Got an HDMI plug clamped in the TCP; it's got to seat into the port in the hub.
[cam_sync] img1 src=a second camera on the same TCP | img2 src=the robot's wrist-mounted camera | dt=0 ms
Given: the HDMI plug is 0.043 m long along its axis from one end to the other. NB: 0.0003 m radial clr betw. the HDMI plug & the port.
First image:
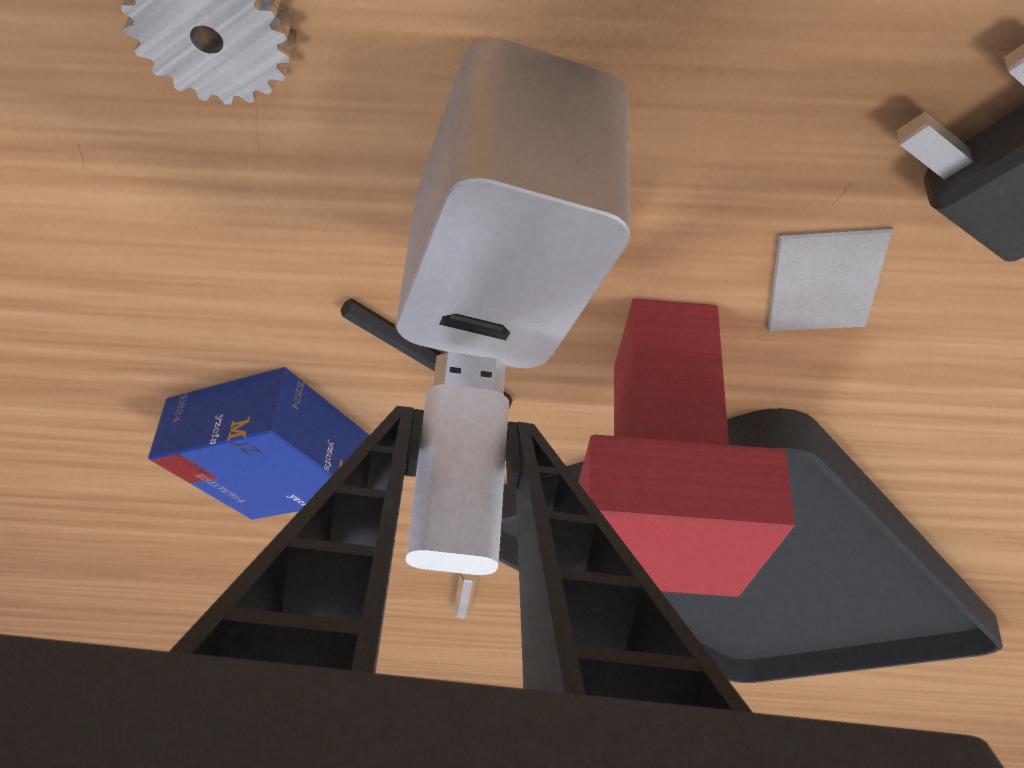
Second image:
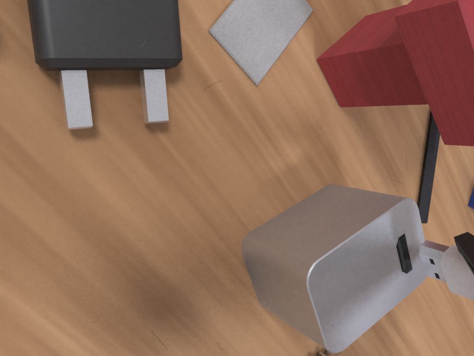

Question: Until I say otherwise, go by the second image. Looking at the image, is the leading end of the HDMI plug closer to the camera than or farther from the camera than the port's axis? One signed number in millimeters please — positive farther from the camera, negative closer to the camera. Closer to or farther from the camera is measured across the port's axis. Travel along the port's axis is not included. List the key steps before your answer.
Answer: The second image: leading end at (426, 260), port at (403, 255)
The first image: leading end at (471, 360), port at (476, 325)
Let g be the gap along the axis, d the offset away from the second image's camera, and s the offset downward in the second image
s ≈ -0.7 mm
In the second image it looks 7.1 mm out along the axis: 0.82 g + 0.58 d = 7.1
In the first image it looks -0.3 mm across the axis (right is positive): -0.82 d - 0.57 s = -0.3
Solving: g = 8.1 mm, d = 0.9 mm
Final answer: 0.9
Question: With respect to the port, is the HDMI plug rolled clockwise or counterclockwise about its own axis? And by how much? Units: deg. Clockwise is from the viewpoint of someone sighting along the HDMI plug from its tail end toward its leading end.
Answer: 10° counterclockwise
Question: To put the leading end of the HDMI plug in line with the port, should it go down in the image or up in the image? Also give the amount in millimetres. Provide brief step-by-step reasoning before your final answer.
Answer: Leading end at (426, 260), port at (403, 255)
Gap along the axis ≈ 8.0 mm
Pushed straight in, it lands at (405, 253)
Its miss has a component of 2.0 px up in the image
Scale that way ≈ 2.93 px/mm
Offset = 2.0 / 2.93 = 0.7 mm
Final answer: 0.7 mm down
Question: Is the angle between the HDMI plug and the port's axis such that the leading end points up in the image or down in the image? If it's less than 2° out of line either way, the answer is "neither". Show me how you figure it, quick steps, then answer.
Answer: Leading end at (426, 260)
10 mm back along its center line: (455, 269)
If it were straight, that would be at (456, 269)
The difference has a component of 0.2 px down in the image
At about 3.27 px/mm, that's 0.2 / 3.27 = 0.1 mm
Its tail end leans asin(0.1 / 10) = 1° that way, so its leading end points up in the image
Final answer: neither
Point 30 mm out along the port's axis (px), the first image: (463, 454)
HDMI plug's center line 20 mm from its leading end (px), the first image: (462, 447)
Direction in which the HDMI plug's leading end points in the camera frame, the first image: [0.05, -0.84, 0.54]
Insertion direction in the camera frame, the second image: [-0.51, -0.12, 0.85]
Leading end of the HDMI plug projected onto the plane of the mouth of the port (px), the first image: (474, 328)
